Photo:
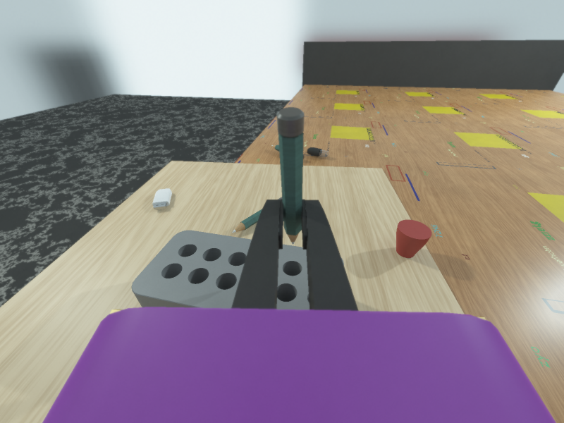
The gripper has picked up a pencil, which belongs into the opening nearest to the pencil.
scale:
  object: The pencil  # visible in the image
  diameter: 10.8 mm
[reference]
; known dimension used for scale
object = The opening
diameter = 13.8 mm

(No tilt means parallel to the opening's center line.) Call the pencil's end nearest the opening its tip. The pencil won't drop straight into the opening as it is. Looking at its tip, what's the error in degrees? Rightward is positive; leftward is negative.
+2°
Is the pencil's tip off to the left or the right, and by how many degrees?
The right, 2°
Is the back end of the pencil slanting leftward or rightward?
It slants leftward.
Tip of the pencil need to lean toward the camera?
Yes
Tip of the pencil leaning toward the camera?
No
